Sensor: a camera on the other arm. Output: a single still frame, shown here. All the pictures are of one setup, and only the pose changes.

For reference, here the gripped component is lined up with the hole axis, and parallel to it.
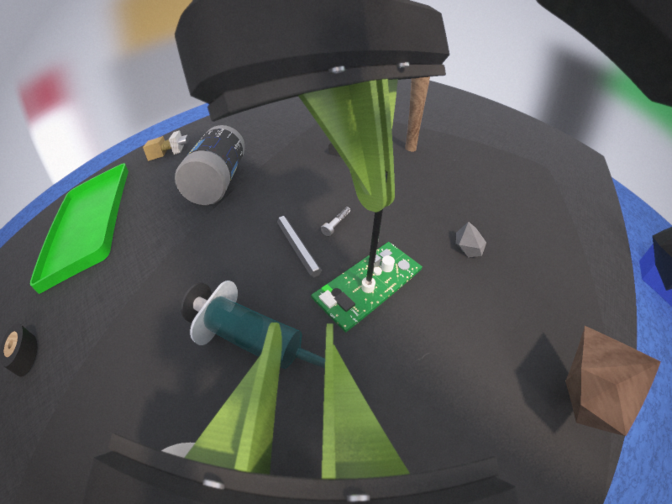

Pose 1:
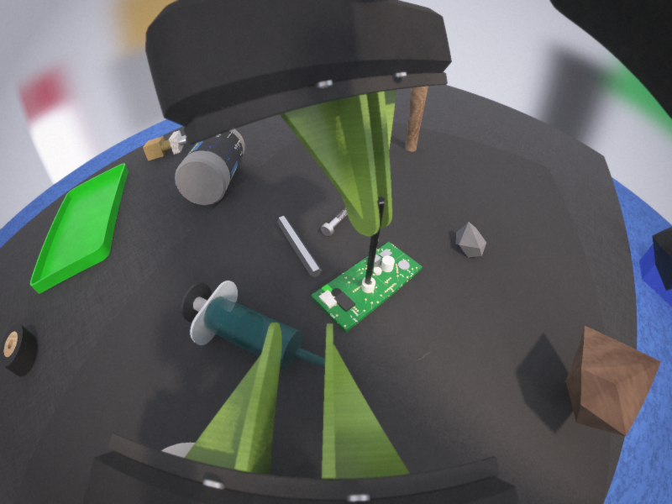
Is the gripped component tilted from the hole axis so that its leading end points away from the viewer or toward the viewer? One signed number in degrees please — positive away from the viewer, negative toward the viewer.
12.0
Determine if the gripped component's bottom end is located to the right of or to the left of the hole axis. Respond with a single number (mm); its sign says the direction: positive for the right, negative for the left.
-0.6
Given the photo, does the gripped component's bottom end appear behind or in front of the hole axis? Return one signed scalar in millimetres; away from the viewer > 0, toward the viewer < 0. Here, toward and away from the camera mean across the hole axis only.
-0.8
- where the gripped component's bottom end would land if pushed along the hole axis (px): (367, 283)

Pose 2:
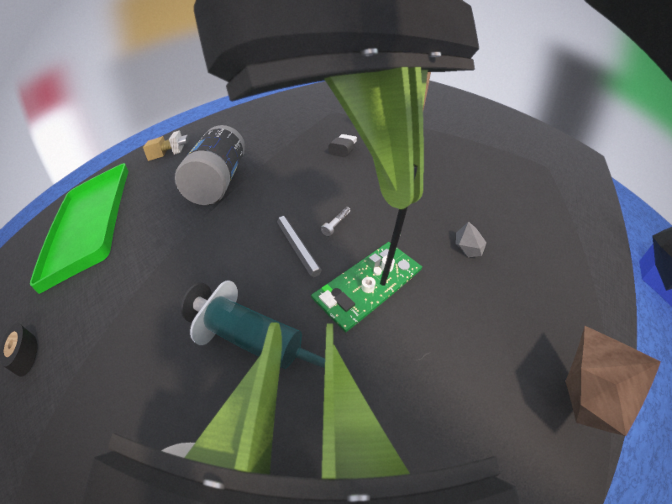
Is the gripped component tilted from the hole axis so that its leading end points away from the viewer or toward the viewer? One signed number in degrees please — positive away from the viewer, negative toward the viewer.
-2.3
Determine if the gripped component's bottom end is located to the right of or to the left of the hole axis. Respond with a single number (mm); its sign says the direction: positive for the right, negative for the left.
8.0
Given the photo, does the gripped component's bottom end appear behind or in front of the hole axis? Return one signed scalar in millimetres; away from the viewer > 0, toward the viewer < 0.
-6.1
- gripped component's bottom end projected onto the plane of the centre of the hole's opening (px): (380, 292)

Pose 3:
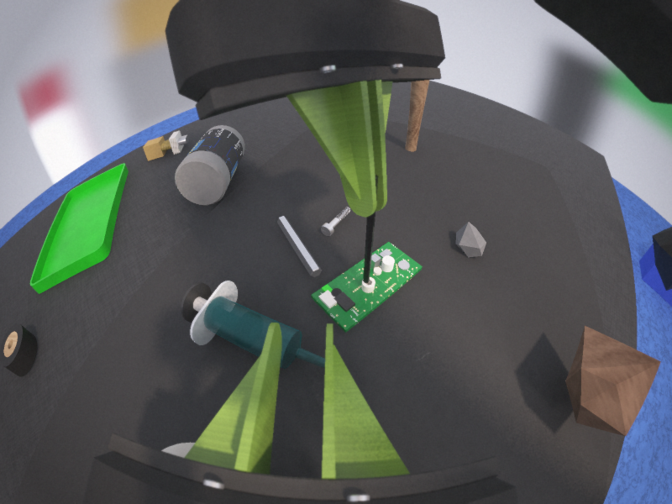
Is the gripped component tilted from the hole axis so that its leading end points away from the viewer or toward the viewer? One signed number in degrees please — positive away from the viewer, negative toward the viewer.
2.4
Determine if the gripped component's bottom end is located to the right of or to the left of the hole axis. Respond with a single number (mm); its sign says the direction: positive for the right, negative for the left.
-1.6
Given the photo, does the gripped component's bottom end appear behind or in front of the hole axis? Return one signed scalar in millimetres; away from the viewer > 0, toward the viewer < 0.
-1.3
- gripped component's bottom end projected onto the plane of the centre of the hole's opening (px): (365, 283)

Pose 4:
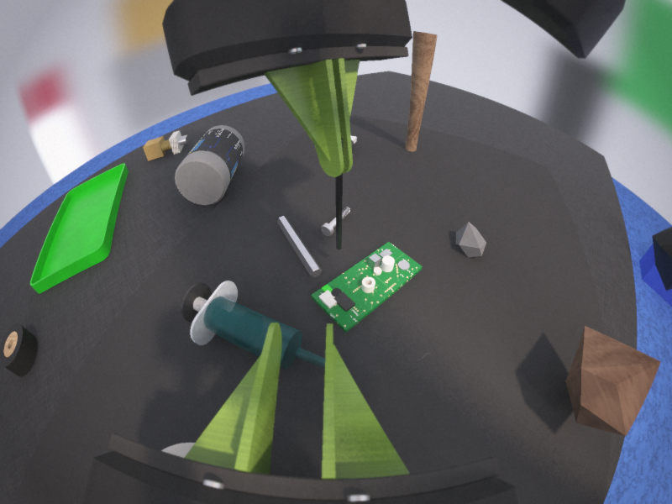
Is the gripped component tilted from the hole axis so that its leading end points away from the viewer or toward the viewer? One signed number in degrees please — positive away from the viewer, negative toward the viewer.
0.0
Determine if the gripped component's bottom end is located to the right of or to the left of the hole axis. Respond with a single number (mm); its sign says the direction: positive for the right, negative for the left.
-19.4
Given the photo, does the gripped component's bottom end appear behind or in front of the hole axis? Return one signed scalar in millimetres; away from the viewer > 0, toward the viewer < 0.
18.9
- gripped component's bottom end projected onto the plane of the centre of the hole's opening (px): (338, 256)

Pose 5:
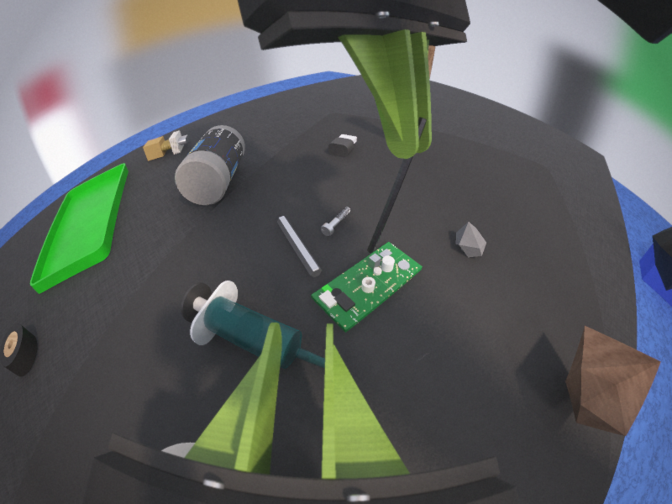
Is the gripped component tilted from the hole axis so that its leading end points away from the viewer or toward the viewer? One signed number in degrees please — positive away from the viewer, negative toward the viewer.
-16.7
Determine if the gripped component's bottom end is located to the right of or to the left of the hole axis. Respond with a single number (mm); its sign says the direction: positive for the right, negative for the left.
-1.6
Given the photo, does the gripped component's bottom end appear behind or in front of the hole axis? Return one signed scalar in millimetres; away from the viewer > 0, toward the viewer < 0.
0.4
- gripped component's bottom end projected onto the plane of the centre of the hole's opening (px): (366, 281)

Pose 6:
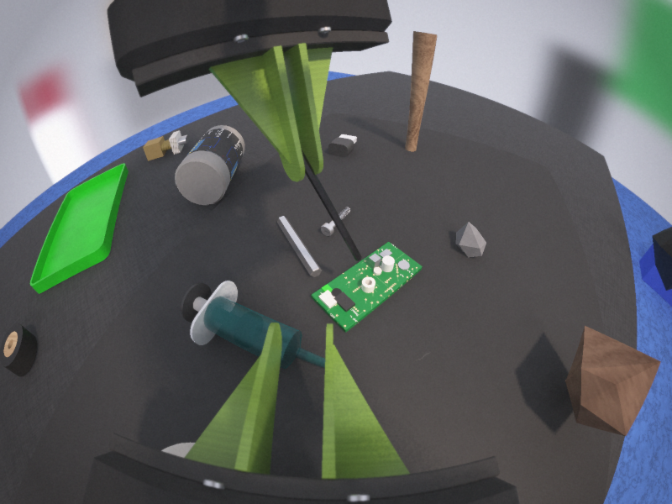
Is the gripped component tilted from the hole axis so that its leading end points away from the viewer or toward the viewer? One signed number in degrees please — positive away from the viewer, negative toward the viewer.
-4.2
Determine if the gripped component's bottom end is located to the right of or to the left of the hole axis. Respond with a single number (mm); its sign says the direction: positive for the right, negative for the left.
-7.0
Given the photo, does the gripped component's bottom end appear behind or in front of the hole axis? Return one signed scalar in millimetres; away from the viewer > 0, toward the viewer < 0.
-1.8
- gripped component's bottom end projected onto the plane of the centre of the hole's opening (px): (356, 283)

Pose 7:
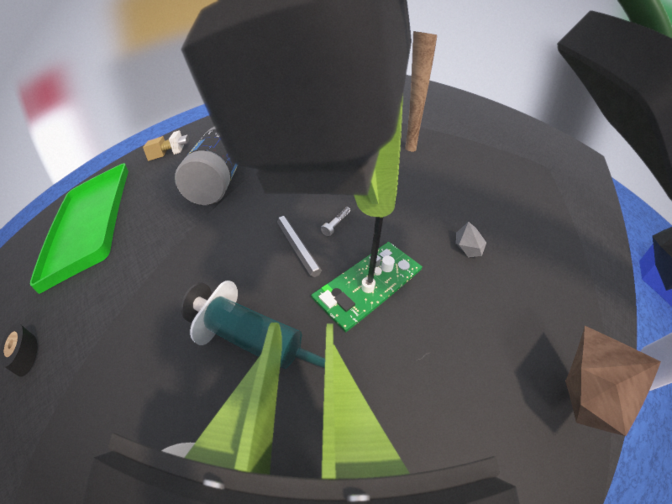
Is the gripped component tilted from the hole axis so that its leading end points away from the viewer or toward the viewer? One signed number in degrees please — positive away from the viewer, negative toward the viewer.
0.0
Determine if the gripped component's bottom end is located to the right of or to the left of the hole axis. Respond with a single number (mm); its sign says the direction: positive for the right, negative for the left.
0.7
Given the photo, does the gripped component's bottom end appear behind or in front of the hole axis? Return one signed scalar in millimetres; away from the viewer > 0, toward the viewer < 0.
0.9
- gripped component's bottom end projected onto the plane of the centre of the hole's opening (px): (370, 281)
